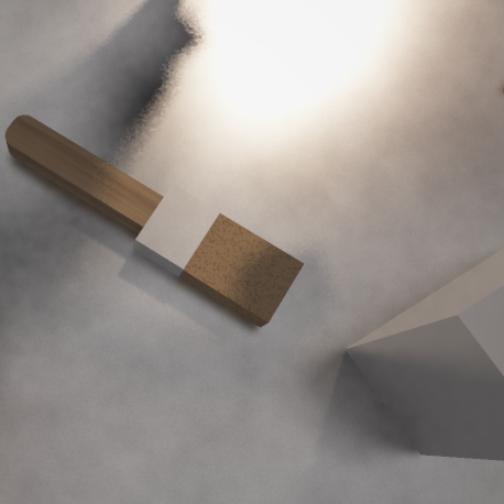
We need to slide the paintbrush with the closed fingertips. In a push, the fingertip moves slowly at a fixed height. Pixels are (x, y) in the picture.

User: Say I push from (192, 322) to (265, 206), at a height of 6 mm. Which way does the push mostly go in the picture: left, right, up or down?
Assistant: up

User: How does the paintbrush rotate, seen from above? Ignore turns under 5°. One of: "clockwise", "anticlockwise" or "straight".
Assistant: anticlockwise
